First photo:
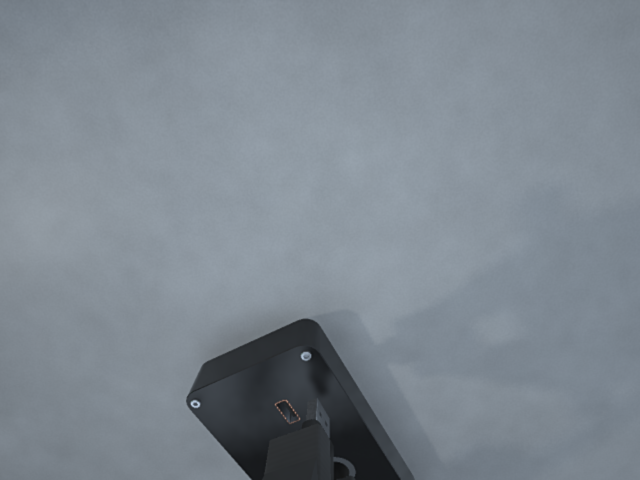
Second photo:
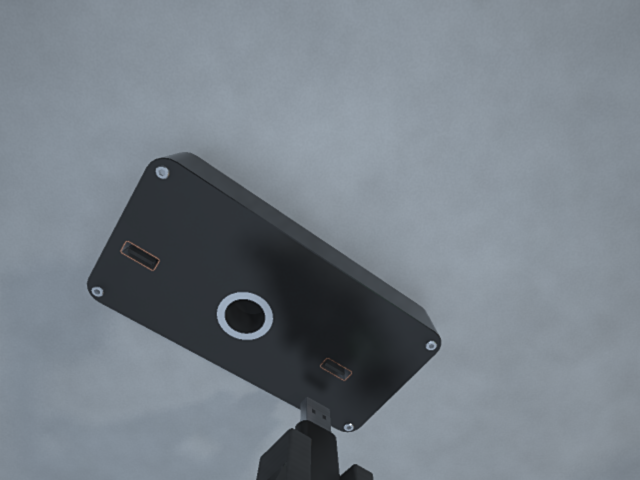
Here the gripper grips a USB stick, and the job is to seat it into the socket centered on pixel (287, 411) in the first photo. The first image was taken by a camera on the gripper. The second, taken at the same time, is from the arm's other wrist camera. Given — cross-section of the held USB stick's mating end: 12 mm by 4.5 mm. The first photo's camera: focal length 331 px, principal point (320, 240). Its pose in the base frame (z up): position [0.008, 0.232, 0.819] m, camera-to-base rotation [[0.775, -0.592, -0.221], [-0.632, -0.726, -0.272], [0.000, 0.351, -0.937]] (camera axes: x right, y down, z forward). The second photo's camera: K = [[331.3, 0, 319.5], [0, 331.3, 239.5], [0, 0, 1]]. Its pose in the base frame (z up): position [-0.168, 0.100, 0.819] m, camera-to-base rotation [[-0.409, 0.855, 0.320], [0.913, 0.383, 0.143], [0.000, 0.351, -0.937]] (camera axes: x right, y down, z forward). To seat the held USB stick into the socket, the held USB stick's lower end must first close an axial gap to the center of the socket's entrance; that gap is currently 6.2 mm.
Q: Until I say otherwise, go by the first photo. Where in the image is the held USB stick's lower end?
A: (318, 409)
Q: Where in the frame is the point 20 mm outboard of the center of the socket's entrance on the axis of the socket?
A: (282, 455)
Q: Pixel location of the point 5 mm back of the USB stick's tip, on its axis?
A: (318, 419)
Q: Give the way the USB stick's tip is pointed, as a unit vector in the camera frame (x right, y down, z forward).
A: [0.03, -0.32, 0.95]
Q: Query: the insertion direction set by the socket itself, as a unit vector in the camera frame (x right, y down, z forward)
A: [0.00, -0.35, 0.94]
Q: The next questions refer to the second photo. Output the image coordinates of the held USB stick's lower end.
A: (315, 405)
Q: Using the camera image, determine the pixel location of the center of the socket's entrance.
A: (336, 369)
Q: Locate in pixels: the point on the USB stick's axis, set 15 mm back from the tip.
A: (316, 439)
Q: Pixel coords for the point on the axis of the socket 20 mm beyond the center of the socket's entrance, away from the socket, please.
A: (338, 409)
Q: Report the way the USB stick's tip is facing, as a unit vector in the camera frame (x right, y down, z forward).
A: [-0.04, -0.36, 0.93]
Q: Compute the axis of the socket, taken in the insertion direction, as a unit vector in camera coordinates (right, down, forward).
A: [0.00, -0.35, 0.94]
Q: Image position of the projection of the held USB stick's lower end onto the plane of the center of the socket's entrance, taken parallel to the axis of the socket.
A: (315, 394)
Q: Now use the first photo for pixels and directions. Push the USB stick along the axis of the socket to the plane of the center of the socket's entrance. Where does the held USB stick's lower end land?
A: (318, 397)
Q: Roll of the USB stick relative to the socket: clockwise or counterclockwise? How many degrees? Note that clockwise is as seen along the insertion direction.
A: 2.6° clockwise
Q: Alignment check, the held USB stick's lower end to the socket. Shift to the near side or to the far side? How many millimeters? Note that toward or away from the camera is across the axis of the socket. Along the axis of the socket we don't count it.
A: 9 mm to the far side
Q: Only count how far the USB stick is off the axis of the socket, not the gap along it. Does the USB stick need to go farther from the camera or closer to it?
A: Farther from the camera, by 9 mm.
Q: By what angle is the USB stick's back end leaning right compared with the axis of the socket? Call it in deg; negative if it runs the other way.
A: -1.6
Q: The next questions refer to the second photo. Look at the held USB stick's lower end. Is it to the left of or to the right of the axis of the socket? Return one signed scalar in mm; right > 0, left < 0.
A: -9
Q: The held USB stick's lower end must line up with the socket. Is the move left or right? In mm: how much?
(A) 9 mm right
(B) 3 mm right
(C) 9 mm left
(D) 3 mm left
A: A
